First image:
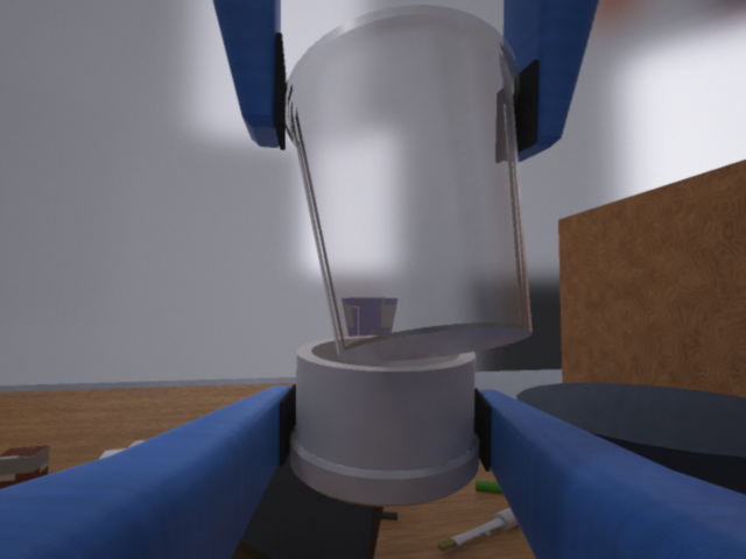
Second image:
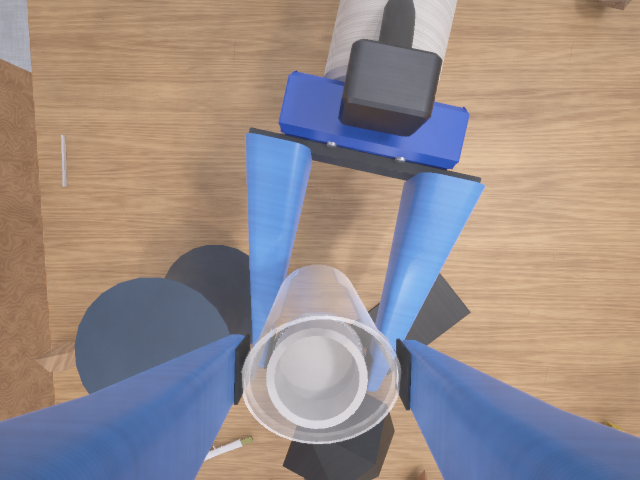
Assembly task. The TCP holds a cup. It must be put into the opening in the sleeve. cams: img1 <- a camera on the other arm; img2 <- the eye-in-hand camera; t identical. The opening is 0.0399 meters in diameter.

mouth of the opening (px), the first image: [385, 349]
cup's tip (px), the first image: [432, 347]
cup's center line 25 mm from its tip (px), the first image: [414, 221]
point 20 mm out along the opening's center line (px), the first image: [386, 276]
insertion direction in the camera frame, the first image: [-0.01, 1.00, 0.03]
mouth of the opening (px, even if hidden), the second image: [316, 378]
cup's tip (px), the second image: [316, 299]
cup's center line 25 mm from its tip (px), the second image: [318, 333]
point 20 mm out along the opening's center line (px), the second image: [316, 398]
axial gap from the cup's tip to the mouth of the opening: 7.9 mm
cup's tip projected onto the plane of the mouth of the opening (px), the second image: [317, 296]
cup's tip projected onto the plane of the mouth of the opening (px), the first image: [431, 391]

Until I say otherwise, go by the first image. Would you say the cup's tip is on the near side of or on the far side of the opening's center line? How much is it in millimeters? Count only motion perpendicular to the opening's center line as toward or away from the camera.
near side, 37.0 mm

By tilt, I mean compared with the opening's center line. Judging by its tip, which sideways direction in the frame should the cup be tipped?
Left

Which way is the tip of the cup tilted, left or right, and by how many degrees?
Right, 8 degrees

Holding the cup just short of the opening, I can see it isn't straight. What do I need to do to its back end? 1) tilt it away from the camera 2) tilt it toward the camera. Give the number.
2
